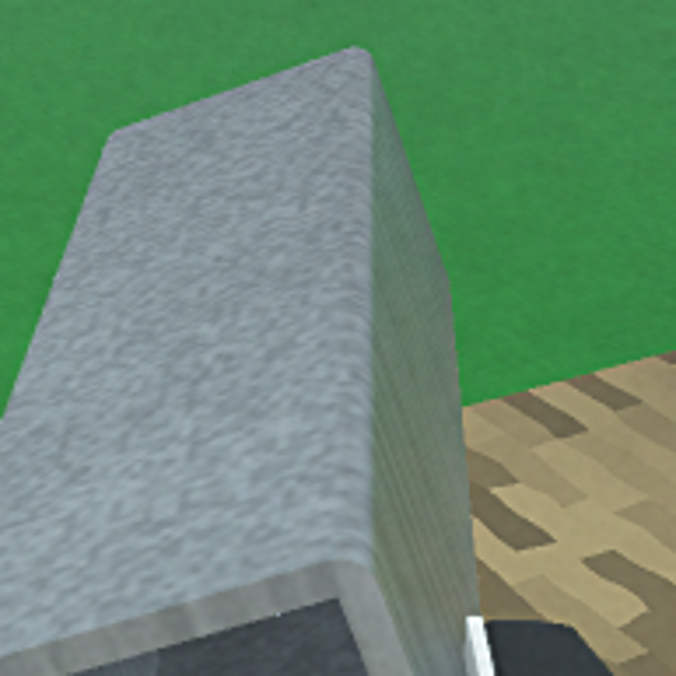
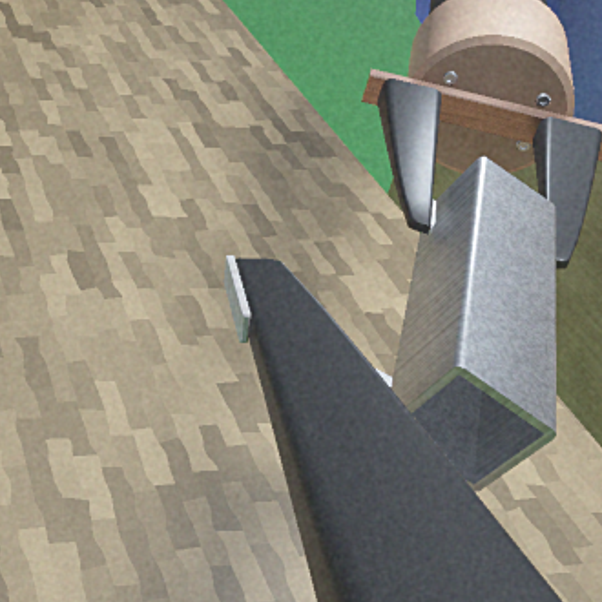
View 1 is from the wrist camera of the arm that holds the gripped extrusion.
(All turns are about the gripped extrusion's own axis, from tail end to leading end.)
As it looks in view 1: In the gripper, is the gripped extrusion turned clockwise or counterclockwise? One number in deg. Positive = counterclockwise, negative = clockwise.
21
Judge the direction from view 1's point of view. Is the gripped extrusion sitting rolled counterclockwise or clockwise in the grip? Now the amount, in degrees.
Counterclockwise, 21°
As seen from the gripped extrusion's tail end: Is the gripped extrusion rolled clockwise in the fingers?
No
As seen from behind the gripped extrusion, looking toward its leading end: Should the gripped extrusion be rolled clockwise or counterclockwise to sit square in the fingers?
Clockwise
